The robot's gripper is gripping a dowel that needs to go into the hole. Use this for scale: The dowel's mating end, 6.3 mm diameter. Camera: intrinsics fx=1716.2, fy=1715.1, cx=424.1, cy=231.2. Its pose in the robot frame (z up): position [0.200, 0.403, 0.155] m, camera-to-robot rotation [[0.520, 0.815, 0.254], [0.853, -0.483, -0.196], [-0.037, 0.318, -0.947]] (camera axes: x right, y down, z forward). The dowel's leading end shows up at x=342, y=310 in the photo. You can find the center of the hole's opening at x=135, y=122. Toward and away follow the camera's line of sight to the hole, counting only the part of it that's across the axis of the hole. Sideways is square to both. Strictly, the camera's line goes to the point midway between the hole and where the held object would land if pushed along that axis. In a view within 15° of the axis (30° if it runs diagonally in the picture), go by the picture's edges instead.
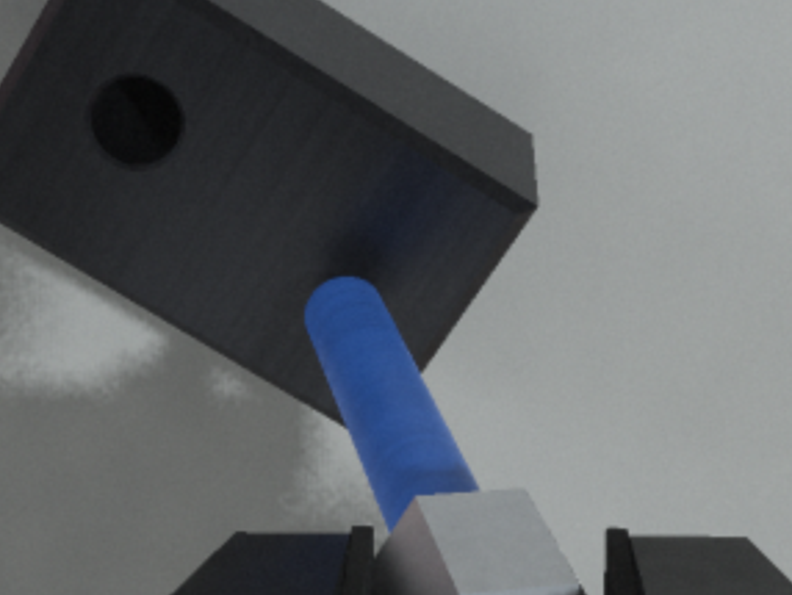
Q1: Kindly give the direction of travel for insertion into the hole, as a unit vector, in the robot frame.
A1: [0.00, 0.00, -1.00]
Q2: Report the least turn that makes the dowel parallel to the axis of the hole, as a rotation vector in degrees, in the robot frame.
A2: [11, -11, 0]
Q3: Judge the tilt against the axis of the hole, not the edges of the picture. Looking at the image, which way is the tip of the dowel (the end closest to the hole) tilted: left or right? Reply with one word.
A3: left
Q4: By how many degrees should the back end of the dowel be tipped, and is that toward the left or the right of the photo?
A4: 15.1°, toward the left.
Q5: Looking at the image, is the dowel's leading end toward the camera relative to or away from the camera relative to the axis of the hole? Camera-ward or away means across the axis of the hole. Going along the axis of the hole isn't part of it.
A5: away
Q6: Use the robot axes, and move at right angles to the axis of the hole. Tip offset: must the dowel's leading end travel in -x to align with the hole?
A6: yes
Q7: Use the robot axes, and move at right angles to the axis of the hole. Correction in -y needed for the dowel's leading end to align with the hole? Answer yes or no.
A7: yes
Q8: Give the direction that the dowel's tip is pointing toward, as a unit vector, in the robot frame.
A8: [-0.18, -0.20, -0.96]
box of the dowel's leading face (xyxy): [311, 281, 373, 339]
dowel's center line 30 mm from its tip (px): x=429, y=500
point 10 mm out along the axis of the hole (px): x=108, y=157
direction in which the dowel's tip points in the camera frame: [-0.23, -0.36, 0.90]
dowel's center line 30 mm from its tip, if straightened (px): x=303, y=483
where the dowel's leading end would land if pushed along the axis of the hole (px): x=347, y=287
